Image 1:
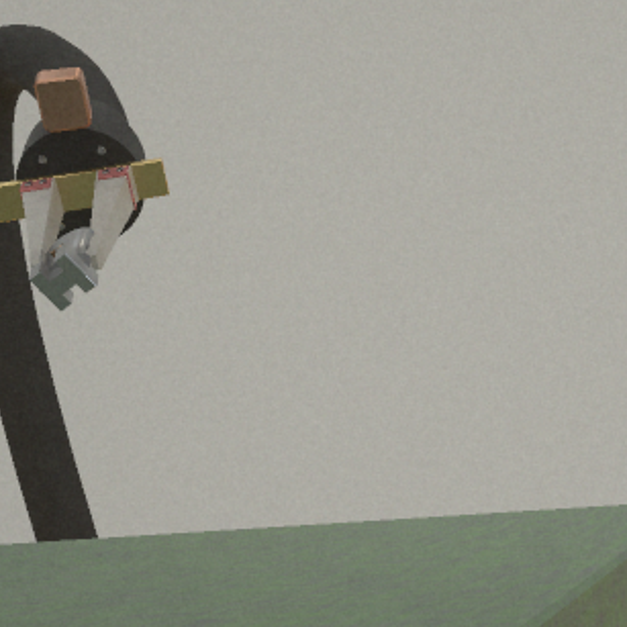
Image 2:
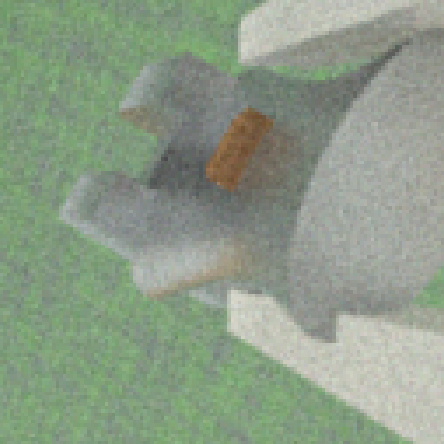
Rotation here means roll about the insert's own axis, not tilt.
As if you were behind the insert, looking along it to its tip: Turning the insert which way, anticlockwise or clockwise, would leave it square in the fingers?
Anticlockwise
